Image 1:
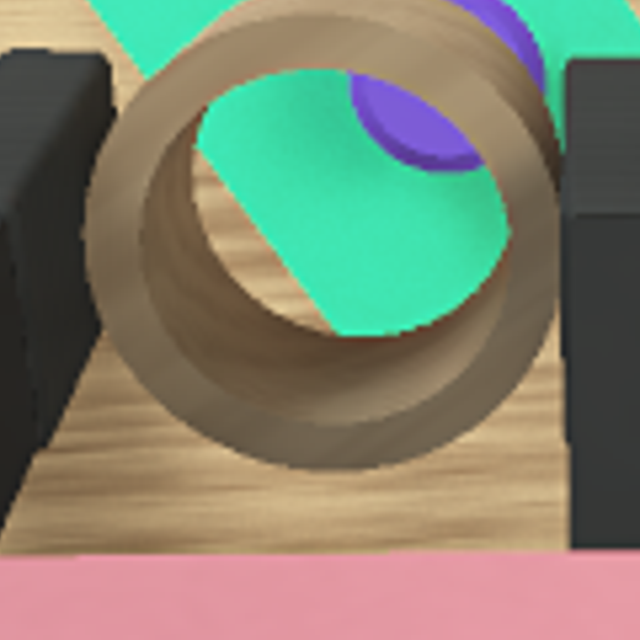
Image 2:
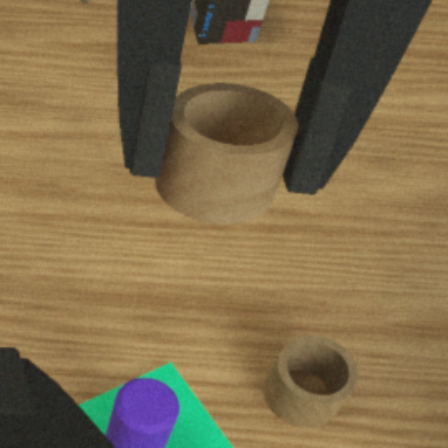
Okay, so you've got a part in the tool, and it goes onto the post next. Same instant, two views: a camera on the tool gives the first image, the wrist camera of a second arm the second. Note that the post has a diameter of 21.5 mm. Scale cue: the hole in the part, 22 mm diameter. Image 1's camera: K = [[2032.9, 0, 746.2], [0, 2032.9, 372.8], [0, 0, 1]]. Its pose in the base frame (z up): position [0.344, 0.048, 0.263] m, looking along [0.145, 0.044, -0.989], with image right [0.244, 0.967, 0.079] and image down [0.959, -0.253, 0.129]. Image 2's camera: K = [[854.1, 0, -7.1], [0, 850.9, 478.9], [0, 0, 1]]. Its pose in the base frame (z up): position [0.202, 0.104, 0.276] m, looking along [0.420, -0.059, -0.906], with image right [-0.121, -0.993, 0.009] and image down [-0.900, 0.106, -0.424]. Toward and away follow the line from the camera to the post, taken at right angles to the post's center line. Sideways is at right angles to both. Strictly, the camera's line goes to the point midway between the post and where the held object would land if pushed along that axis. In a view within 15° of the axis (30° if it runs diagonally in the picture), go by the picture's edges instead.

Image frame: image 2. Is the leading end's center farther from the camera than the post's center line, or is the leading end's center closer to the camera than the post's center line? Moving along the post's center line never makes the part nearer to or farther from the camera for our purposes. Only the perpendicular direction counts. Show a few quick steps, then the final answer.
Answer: Leading end at x=213, y=187, post at x=148, y=402
Gap along the axis ≈ 87.6 mm
Pushed straight on, it lands at x=150, y=380
Its miss has a component of 21.4 px farther from the camera
Scale that way ≈ 2.57 px/mm
Offset = 21.4 / 2.57 = 8.3 mm
Answer: Farther

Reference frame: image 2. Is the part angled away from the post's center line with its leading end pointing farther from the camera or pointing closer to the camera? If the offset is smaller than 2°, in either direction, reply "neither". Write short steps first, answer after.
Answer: Leading end at x=213, y=187
10 mm back along its center line: x=224, y=150
If it were straight, that would be at x=224, y=155
The difference has a component of 5.8 px farther from the camera
At about 3.18 px/mm, that's 5.8 / 3.18 = 1.8 mm
Its back end leans asin(1.8 / 10) = 10° that way, so its leading end points closer to the camera
Answer: Closer
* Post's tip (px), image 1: x=444, y=77
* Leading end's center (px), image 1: x=356, y=183
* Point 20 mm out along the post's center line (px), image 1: x=430, y=74
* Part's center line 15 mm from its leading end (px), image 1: x=332, y=238
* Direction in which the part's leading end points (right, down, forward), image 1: [-0.08, -0.31, 0.95]
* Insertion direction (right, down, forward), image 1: [-0.08, -0.13, 0.99]
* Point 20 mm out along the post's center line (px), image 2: x=159, y=369
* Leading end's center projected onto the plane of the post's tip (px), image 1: x=444, y=154

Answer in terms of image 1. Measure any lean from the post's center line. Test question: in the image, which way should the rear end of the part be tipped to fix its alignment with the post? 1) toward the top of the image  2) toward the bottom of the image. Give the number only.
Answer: 1
